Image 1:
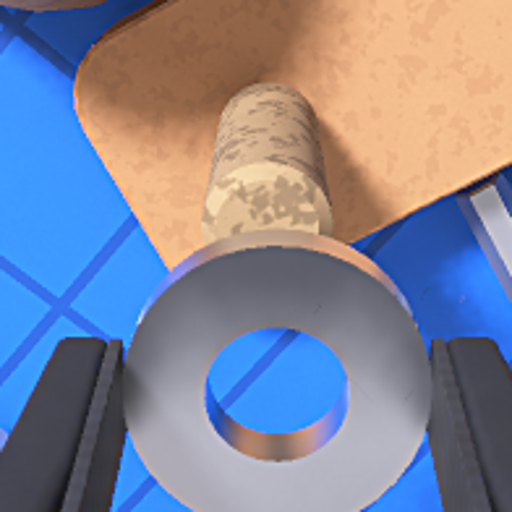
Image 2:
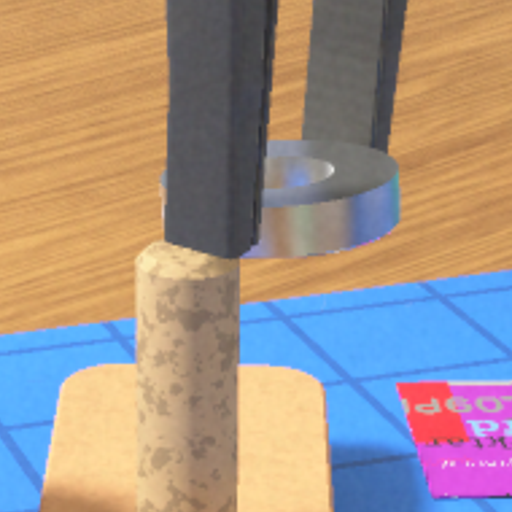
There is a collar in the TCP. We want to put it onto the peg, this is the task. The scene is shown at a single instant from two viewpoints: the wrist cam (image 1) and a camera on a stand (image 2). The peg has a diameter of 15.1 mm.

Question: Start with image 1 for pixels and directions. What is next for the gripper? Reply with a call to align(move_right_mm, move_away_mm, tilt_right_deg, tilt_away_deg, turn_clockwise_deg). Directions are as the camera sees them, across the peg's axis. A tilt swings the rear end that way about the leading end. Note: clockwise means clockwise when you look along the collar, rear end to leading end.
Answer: align(-1.2, -14.5, 0, 4, 0)

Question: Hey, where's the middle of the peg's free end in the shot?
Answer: [266, 231]

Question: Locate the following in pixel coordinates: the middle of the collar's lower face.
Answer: [276, 370]

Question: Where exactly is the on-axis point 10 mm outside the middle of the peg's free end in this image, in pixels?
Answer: [266, 261]

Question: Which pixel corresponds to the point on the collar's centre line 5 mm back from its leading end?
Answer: [276, 387]

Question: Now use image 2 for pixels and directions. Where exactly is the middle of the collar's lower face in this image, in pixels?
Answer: [281, 222]

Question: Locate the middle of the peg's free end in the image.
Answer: [187, 250]

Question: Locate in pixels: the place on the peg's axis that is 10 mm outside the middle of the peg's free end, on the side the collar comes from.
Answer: [188, 184]

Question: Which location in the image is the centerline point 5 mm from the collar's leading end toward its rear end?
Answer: [279, 188]

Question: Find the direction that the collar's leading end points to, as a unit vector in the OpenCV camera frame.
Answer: [0.08, 0.95, 0.30]

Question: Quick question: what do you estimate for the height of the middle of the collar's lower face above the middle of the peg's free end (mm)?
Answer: 6.5

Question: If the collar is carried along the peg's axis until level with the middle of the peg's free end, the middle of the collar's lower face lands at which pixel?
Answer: [280, 265]

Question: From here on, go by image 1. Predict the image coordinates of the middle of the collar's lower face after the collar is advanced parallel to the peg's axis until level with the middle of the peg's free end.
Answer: [276, 347]

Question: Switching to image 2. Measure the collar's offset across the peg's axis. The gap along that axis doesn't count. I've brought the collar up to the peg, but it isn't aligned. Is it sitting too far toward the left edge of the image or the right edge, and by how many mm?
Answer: The right edge, 13.3 mm

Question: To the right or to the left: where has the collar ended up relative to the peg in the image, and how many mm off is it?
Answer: To the right, 13.3 mm
